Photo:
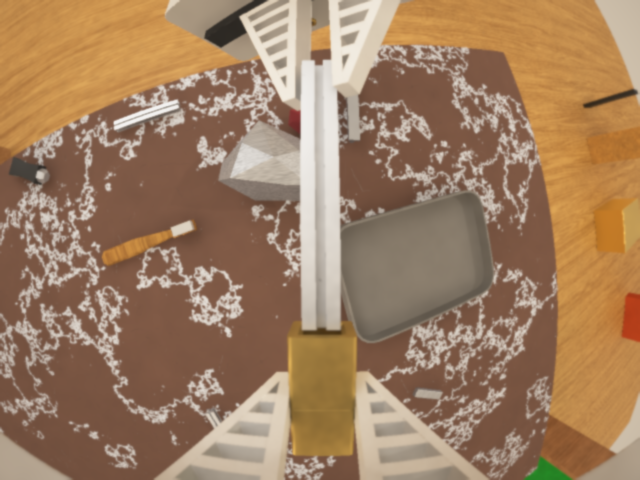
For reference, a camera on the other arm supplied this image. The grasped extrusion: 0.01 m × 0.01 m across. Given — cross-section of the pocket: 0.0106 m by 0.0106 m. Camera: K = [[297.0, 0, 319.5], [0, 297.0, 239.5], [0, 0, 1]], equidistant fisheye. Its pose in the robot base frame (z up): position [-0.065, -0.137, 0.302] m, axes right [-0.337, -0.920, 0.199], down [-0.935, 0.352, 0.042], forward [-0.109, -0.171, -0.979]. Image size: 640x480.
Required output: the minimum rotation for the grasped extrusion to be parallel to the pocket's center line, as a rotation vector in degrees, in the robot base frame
[0, 0, 0]

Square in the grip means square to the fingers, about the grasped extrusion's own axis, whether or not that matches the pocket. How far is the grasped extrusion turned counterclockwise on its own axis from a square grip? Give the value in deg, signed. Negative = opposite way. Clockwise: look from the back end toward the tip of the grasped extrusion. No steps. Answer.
30

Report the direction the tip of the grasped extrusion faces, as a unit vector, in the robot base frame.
[-0.93, 0.35, 0.08]

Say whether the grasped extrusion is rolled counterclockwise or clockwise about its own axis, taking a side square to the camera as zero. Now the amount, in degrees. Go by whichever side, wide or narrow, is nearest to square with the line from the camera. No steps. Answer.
Clockwise, 1°

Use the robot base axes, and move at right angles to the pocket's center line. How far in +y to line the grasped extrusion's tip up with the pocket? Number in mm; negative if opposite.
-0.2

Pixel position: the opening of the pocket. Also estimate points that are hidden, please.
(322, 328)

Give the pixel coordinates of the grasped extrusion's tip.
(321, 325)

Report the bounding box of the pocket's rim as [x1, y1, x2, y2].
[301, 323, 342, 333]

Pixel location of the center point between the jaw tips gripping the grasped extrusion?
(320, 97)

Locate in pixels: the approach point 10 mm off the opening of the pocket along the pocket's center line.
(322, 293)

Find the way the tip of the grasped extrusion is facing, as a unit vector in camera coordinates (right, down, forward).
[0.01, 1.00, -0.03]

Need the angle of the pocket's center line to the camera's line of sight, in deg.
75°

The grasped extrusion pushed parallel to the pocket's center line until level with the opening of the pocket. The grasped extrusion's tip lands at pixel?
(321, 328)

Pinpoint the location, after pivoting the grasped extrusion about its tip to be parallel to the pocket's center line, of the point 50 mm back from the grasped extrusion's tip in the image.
(320, 145)
